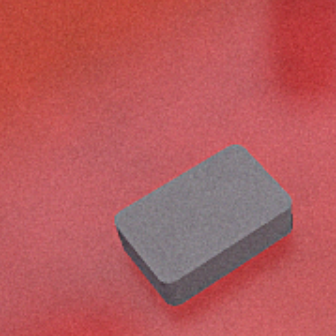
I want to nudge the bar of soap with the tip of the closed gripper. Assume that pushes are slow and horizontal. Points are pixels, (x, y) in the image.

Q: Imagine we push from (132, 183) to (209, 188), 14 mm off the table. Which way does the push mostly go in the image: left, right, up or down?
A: right

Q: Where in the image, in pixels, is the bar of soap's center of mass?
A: (206, 223)

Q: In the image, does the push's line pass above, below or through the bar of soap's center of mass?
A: Above it

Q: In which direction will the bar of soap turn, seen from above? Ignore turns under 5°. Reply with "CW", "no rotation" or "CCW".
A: CW
